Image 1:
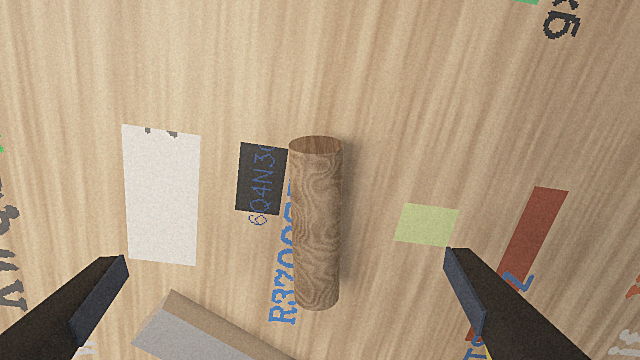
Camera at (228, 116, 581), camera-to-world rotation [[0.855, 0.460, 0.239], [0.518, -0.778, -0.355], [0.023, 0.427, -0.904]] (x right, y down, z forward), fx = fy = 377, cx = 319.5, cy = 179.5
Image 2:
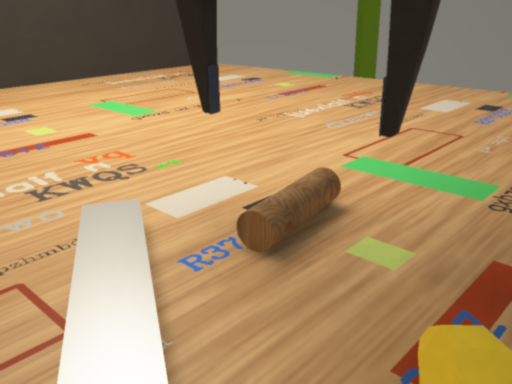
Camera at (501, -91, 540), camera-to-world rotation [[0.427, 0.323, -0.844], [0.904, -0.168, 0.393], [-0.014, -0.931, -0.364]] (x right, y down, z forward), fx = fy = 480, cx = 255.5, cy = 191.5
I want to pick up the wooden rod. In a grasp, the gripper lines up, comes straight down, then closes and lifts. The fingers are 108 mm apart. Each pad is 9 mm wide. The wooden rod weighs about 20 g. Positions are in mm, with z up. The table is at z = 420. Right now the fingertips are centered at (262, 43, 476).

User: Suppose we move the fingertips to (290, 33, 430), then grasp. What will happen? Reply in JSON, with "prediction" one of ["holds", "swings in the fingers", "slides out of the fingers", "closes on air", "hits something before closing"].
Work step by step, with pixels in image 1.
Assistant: Open fingertips: (218, 242) and (444, 237)
Their height above the table: 10 mm
Way in: clear.
The fingers overlap it by 13 mm from their tips.
Width at the pads: 22 mm
Once gripped, the pads press on it head-on.
Weight: about 20 g
Center of mass: (316, 226), 9 mm horizontally from the middle of where it's gripped
The pads can hold that.
Answer: {"prediction": "holds"}

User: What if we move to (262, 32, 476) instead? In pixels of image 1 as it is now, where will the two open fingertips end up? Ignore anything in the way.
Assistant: (116, 287) and (423, 279)

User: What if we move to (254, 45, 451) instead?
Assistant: (137, 212) and (412, 206)

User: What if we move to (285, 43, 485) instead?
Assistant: (181, 310) and (504, 301)
